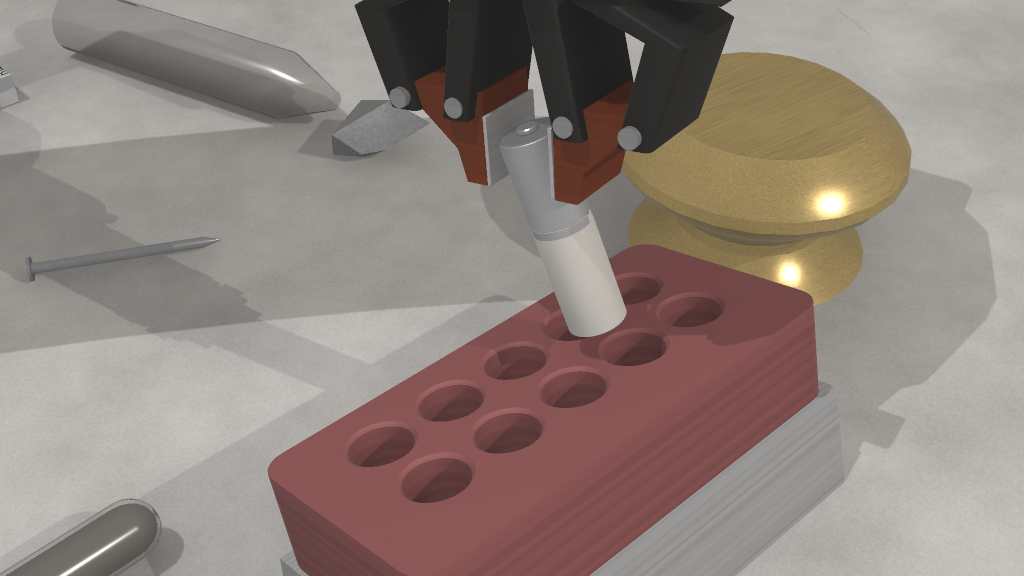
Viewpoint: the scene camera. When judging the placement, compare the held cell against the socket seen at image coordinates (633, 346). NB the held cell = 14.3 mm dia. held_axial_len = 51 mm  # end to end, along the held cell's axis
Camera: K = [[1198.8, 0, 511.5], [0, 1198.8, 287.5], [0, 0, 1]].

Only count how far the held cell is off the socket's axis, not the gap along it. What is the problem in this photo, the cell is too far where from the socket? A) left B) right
A
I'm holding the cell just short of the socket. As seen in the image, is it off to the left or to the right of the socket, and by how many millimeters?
To the left, 7 mm
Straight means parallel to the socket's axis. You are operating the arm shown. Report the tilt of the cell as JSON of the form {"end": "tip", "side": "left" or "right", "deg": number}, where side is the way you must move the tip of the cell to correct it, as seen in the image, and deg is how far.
{"end": "tip", "side": "left", "deg": 10}
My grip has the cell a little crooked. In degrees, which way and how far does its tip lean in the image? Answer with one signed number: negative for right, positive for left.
-10°
